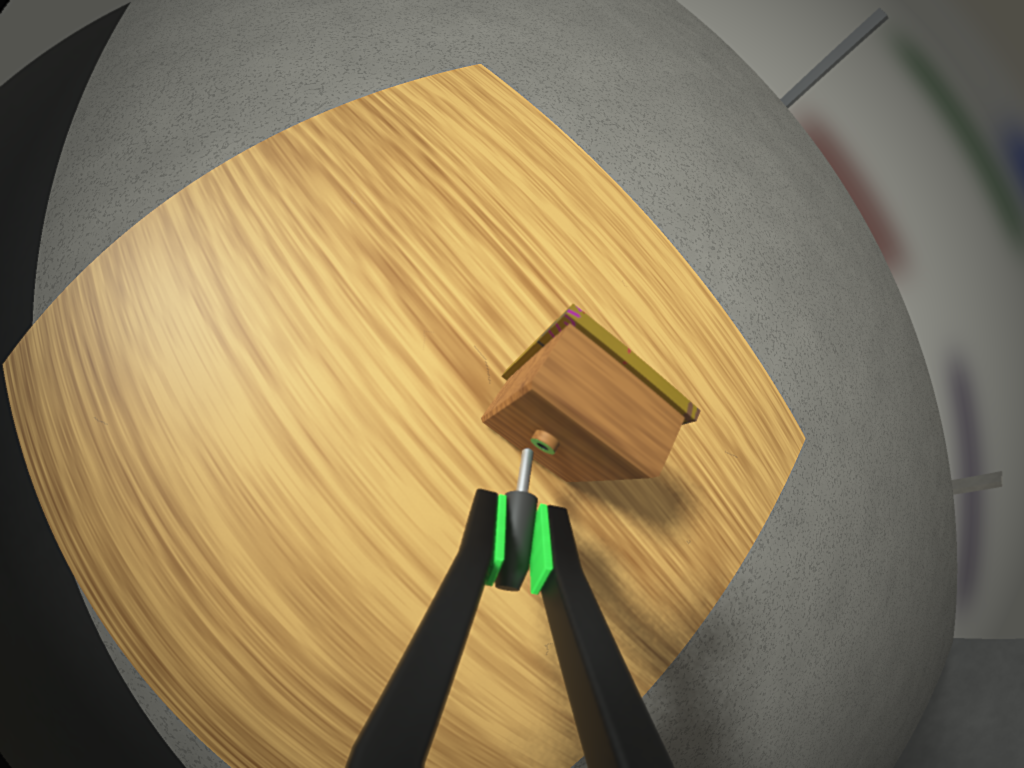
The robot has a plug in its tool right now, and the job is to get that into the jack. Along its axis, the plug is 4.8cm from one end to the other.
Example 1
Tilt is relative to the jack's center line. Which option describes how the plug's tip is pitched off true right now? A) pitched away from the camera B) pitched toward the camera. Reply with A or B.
A
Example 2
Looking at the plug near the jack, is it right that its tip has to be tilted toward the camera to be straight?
Yes
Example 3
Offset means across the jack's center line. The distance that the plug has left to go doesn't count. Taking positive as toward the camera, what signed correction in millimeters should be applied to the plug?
+5.3 mm
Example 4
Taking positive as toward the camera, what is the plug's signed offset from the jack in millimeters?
-5.3 mm
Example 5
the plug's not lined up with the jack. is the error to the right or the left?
to the left
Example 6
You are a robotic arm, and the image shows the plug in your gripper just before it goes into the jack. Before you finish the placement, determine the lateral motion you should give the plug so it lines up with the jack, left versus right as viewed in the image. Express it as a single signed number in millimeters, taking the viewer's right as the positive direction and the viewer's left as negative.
+3.4 mm
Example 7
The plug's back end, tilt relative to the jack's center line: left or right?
right
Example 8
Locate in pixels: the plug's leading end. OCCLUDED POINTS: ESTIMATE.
(528, 450)
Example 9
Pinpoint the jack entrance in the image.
(542, 446)
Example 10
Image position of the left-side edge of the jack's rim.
(536, 442)
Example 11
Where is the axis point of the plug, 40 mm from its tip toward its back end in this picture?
(511, 563)
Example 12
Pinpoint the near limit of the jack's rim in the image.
(543, 444)
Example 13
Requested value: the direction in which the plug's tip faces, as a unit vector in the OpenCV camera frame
[0.14, -0.76, 0.64]
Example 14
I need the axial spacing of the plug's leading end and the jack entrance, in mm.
2.4 mm
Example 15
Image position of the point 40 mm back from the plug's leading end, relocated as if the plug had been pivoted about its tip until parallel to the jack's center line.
(464, 549)
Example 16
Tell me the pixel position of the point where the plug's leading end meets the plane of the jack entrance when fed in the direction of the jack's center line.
(531, 444)
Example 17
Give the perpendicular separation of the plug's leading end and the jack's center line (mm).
6.3 mm
